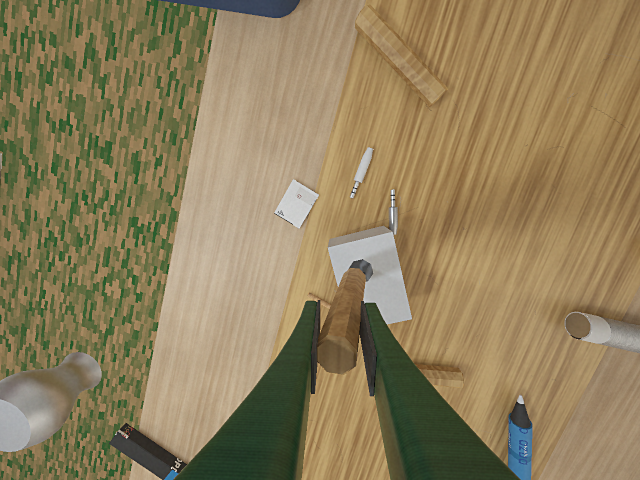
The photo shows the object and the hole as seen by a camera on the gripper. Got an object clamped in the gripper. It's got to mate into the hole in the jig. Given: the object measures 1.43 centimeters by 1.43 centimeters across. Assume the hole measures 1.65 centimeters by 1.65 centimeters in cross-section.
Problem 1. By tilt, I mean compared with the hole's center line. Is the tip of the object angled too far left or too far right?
Too far right
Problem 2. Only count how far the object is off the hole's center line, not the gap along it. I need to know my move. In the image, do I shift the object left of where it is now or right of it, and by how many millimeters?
Right of it, 5.2 mm
